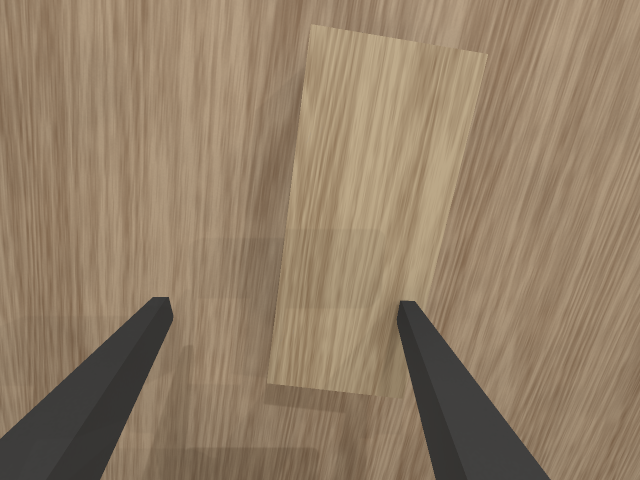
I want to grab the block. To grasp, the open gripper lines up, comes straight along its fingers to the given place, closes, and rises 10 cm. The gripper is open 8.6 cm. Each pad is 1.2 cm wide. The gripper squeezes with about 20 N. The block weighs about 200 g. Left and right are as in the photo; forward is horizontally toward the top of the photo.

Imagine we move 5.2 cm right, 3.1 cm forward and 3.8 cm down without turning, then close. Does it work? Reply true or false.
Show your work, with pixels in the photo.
Open fingertips: [309, 207] and [493, 211]
Their height above the table: 0.8 cm
Way in: a finger hits the block at [300, 262].
Answer: false
